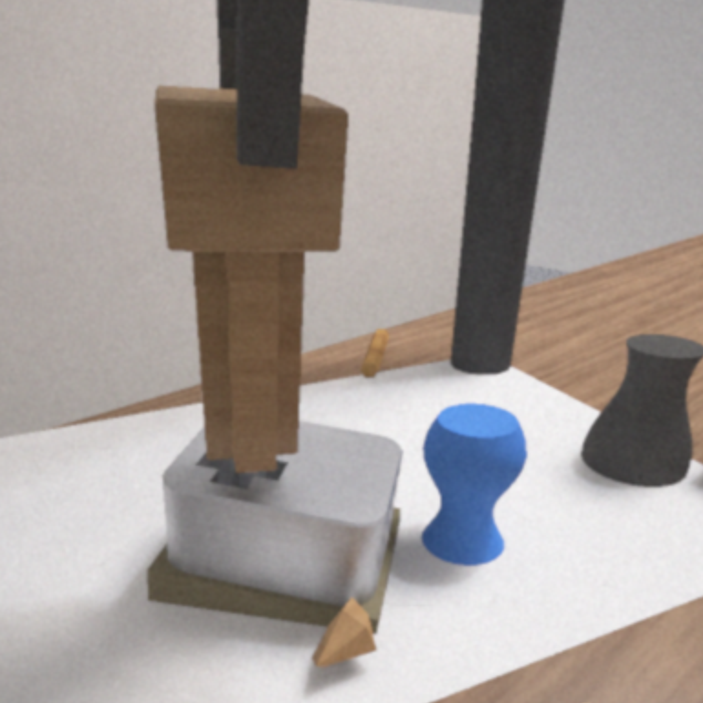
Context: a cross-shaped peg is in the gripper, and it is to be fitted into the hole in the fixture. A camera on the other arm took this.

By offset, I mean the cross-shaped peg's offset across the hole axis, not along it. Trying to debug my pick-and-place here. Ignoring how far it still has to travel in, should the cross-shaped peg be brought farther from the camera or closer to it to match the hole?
Farther
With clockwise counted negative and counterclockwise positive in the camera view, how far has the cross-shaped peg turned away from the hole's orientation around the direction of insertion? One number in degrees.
+25°
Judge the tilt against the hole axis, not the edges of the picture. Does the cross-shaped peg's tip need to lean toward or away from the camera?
It needs to lean toward the camera.
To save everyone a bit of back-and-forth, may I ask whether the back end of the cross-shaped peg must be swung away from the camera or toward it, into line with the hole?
Away
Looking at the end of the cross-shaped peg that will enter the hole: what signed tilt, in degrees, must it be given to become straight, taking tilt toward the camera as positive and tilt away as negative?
3°
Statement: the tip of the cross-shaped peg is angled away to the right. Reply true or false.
true
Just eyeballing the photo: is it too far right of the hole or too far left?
It's too far right.
